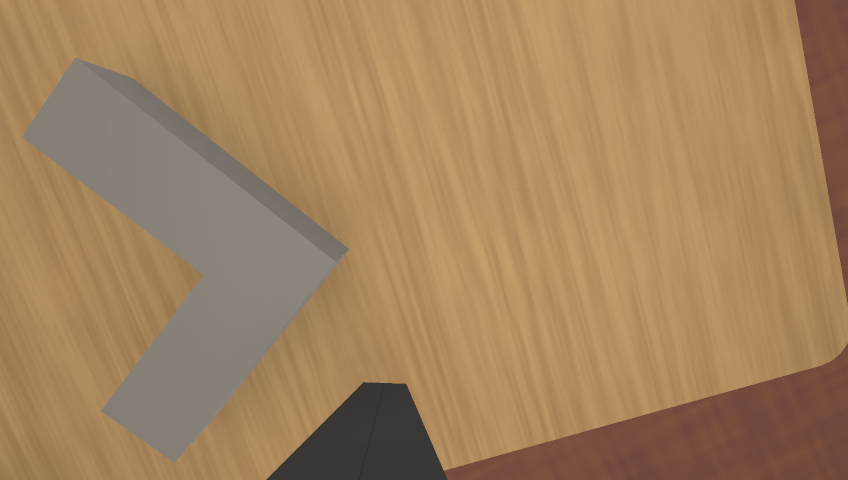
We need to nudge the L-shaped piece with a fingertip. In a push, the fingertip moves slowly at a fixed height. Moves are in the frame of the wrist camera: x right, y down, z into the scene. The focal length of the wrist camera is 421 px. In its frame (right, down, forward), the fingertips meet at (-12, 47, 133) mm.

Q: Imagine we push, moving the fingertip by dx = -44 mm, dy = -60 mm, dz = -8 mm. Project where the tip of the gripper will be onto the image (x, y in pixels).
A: (235, 197)

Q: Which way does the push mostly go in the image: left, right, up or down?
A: up

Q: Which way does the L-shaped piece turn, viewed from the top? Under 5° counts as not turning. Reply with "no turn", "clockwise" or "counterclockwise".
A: counterclockwise

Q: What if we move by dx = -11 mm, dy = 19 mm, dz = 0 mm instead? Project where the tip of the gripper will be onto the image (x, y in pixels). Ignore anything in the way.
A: (350, 449)

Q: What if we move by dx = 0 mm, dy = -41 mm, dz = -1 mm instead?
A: (384, 260)
